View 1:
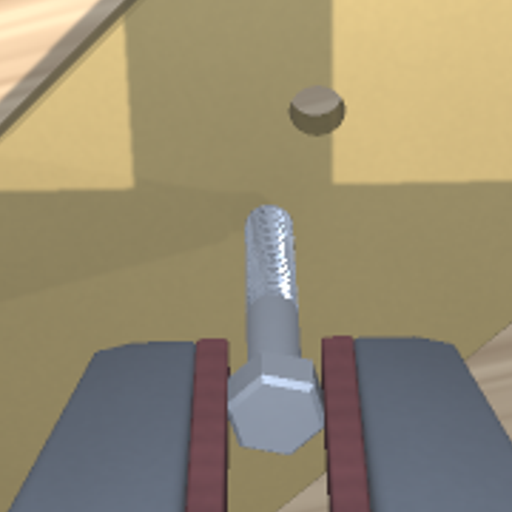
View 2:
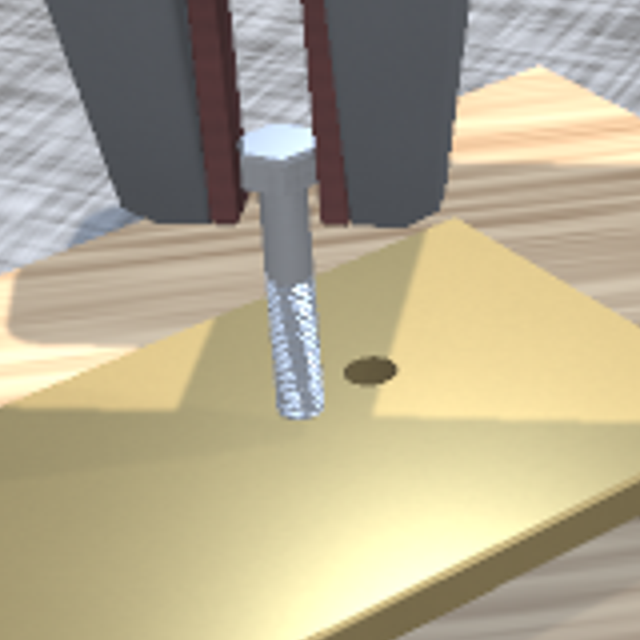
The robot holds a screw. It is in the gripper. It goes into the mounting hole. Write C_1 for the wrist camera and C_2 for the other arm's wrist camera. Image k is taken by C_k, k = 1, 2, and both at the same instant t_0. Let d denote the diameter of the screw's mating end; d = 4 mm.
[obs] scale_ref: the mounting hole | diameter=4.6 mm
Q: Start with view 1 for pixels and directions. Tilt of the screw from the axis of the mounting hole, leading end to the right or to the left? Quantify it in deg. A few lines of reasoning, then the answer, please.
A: Leading end at [269, 224]
20 mm back along its center line: [274, 376]
If it were straight, that would be at [272, 376]
The difference has a component of 2.6 px to the right
At about 14.31 px/mm, that's 2.6 / 14.31 = 0.2 mm
Its rear end leans asin(0.2 / 20) = 1° that way, so its leading end points to the left
Final answer: 1 degree left

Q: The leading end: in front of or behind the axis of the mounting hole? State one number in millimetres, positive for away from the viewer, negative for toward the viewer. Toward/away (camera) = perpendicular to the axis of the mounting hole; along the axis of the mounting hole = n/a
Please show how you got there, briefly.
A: View 1: leading end at [269, 224], mounting hole at [317, 111]
View 2: leading end at [300, 408], mounting hole at [370, 371]
Let g be the gap along the axis, d the offset away from view 1's camera, and s the offset to the right in view 1
s ≈ -4.4 mm
In view 1 it looks 8.9 mm out along the axis: 0.46 g + 0.89 d + 0.04 s = 8.9
In view 2 it looks -2.5 mm out along the axis: 0.85 g - 0.52 d - 0.09 s = -2.5
Solving: g = 2.2 mm, d = 9.1 mm
Final answer: +9.1

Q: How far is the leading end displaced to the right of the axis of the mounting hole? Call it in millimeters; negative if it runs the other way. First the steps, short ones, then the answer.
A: Leading end at [269, 224], mounting hole at [317, 111]
Gap along the axis ≈ 2.1 mm
Pushed straight in, it lands at [268, 210]
Its miss has a component of 53.9 px to the left
Scale that way ≈ 12.13 px/mm
Offset = 53.9 / 12.13 = 4.4 mm
Final answer: -4.4
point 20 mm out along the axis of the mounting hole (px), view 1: [329, 245]
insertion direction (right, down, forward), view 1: [-0.03, -0.44, 0.90]
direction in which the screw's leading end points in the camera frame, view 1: [-0.04, -0.44, 0.90]
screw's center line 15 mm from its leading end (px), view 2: [287, 248]
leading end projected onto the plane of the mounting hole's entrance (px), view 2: [302, 430]

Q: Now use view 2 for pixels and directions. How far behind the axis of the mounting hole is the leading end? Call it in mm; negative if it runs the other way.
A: -8.2

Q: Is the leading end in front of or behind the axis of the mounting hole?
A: in front
